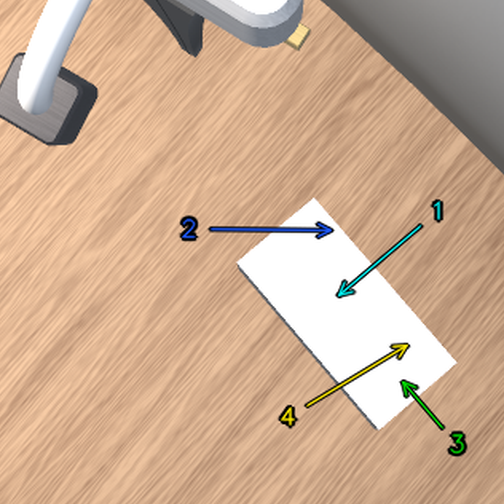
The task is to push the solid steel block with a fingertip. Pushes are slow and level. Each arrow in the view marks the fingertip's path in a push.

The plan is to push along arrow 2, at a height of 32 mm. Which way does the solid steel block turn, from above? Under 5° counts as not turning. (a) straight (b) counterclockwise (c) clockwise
c
